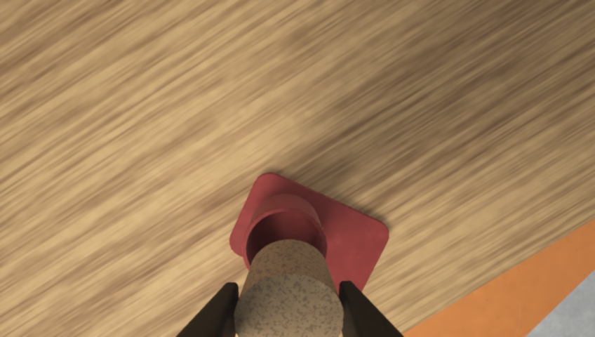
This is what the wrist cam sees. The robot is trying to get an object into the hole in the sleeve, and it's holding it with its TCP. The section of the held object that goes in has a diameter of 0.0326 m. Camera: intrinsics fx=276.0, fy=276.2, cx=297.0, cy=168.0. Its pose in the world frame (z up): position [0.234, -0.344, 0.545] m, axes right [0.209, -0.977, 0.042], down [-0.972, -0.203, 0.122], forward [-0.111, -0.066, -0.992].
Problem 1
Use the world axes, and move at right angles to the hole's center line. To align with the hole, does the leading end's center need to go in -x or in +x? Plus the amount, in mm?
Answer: 4.5 mm +x
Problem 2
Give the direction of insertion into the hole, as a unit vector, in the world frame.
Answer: [0.00, 0.00, -1.00]
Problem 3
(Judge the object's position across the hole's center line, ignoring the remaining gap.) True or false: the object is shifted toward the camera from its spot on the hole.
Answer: False
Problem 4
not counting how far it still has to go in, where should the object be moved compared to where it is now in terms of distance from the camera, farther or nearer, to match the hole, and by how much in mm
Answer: nearer, 5.0 mm
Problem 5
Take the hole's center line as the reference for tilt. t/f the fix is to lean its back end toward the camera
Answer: true
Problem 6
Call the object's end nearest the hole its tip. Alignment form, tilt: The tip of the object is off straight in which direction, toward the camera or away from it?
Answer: The tip is off straight by 10° toward the camera.
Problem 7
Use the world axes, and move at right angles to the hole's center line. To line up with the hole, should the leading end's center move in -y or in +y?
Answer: +y
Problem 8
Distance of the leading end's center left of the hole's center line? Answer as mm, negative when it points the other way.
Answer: -1.7
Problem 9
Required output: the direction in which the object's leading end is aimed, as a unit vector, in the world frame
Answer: [0.17, 0.02, -0.99]
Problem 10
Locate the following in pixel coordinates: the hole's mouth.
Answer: [284, 249]
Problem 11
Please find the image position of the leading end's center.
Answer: [289, 274]
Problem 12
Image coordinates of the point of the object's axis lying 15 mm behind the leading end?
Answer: [289, 303]
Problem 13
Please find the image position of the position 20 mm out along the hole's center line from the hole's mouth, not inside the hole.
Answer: [284, 272]
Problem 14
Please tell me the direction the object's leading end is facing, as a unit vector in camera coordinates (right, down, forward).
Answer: [-0.03, -0.29, 0.96]
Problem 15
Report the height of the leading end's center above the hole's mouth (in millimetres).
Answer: 12.0
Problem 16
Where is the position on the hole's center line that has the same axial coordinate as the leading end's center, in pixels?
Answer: [284, 261]
